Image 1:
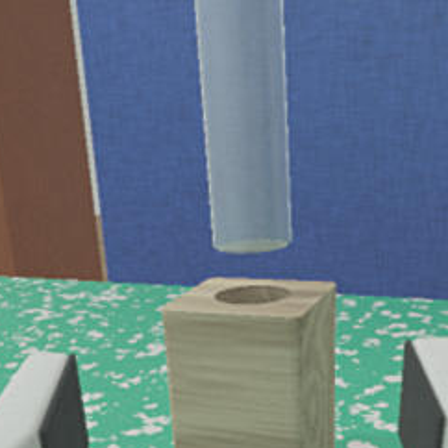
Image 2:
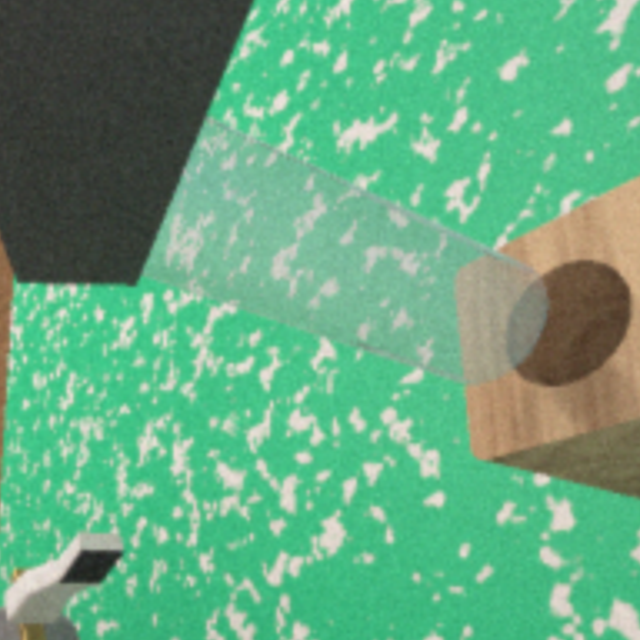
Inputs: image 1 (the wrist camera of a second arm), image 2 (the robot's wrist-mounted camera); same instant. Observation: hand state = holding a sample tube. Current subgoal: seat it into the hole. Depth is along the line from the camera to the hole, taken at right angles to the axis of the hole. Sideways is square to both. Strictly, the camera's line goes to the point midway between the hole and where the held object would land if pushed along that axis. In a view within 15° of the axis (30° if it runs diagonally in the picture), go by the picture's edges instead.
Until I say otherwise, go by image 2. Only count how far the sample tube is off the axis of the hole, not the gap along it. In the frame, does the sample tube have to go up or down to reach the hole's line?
It has to go up in the frame.
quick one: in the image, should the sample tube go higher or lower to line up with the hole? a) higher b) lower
a
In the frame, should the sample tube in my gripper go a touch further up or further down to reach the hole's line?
up
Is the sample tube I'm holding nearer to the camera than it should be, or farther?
It's farther than it should be.
